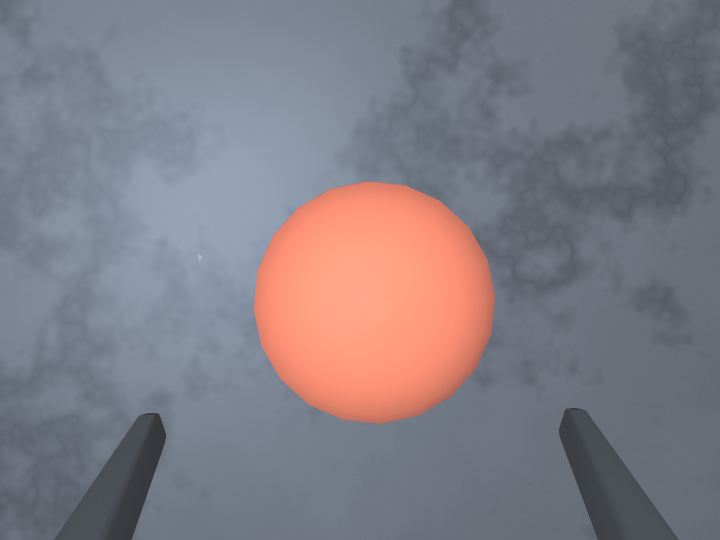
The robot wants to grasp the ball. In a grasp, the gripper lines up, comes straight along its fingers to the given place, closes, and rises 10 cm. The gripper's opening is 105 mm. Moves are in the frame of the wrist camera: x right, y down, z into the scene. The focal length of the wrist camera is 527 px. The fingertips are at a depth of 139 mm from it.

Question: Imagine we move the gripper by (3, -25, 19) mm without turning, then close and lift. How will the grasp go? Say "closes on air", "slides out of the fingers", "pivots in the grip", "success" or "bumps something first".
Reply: success

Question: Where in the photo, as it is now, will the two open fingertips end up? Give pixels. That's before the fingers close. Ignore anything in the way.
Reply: (195, 321) and (545, 317)

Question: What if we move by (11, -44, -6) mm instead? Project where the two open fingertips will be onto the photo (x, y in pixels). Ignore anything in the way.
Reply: (200, 256) and (615, 251)

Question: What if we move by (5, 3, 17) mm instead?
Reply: (201, 417) and (557, 413)

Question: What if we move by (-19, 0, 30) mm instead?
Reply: (137, 397) and (465, 393)

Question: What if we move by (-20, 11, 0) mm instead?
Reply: (87, 467) and (486, 462)

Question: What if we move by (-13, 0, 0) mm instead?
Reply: (114, 424) and (513, 420)
